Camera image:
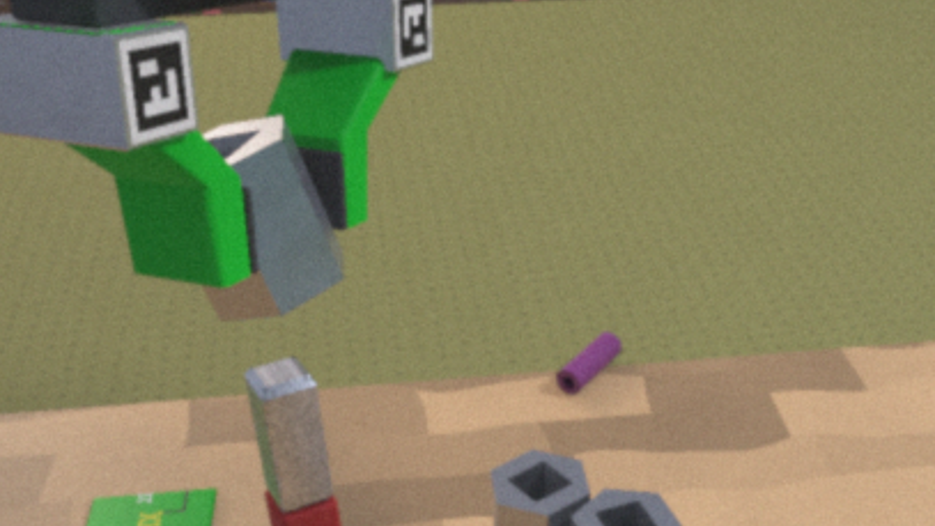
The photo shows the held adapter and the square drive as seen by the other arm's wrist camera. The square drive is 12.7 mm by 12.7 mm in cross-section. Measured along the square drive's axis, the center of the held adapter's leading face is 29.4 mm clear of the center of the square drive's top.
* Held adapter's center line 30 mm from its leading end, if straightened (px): (261,147)
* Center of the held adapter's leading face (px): (283,286)
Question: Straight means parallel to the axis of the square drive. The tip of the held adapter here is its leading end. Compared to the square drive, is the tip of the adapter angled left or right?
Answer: Right.
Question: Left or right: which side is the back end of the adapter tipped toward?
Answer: Left
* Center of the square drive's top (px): (279,372)
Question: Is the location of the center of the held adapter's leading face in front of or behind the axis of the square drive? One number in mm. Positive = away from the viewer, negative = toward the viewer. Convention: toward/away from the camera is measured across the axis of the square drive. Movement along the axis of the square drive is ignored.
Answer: -14.5
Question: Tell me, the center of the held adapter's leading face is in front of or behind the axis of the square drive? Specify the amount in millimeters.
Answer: In front, 14.5 mm
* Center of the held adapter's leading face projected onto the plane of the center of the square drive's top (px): (303,405)
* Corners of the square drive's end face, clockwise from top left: (248,367), (293,354), (310,376), (264,390)
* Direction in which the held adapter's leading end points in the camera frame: [0.26, 0.80, 0.54]
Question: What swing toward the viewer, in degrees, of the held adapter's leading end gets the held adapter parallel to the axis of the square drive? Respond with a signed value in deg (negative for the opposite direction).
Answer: -7
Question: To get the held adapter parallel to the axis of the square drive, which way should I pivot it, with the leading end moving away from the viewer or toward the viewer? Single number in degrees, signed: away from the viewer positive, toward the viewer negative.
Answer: 7
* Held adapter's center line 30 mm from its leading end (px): (218,149)
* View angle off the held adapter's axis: 69°
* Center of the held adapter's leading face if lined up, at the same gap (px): (258,255)
